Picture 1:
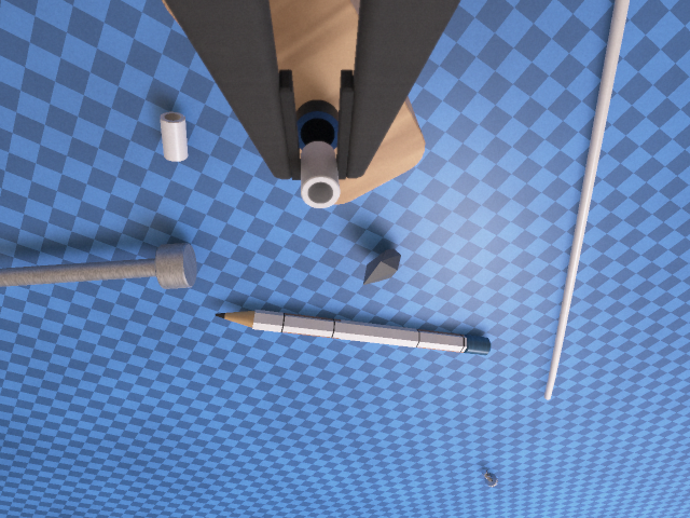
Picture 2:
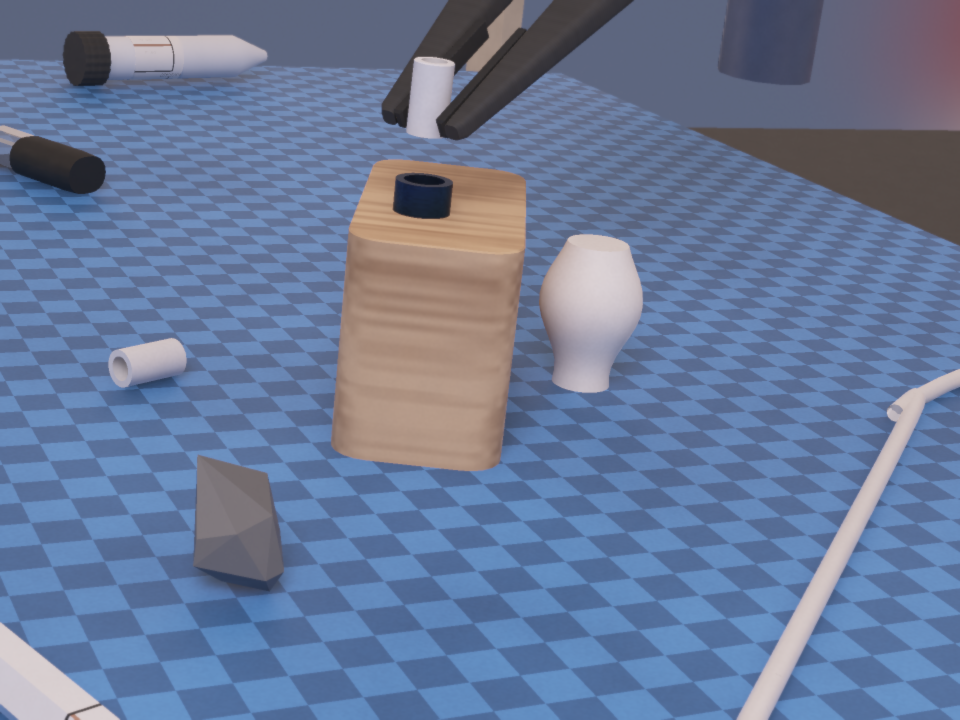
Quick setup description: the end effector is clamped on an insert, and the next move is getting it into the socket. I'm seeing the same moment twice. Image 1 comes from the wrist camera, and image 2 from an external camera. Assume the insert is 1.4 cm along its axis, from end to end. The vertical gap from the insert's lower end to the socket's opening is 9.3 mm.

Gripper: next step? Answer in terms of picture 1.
Shift the insert 0.8 mm to the near side. Then guide it straight in.
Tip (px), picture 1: (318, 157)
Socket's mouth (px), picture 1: (317, 134)
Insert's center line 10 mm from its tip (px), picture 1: (319, 181)
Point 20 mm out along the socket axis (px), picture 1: (318, 179)
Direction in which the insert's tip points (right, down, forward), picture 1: [-0.08, -0.66, 0.74]
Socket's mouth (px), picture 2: (424, 179)
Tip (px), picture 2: (426, 133)
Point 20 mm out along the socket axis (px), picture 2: (434, 78)
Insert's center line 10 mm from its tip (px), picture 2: (432, 82)
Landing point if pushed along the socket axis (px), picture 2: (421, 180)
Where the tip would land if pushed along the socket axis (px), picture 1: (317, 137)
